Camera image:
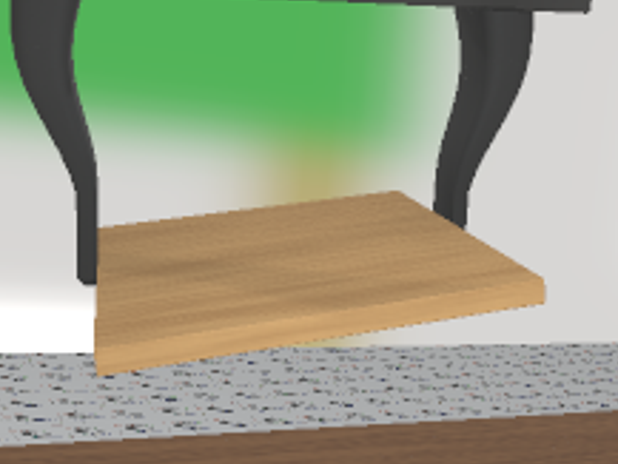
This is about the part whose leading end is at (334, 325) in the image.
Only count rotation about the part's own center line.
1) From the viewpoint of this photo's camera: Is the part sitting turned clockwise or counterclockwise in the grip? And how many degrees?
6° counterclockwise

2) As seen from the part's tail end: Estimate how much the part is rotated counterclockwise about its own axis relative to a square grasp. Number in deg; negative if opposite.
-6

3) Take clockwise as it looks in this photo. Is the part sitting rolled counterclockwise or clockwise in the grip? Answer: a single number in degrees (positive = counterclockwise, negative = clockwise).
6

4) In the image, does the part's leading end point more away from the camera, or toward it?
toward

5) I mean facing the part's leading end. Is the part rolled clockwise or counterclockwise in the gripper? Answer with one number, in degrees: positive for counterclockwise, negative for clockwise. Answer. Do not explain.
6
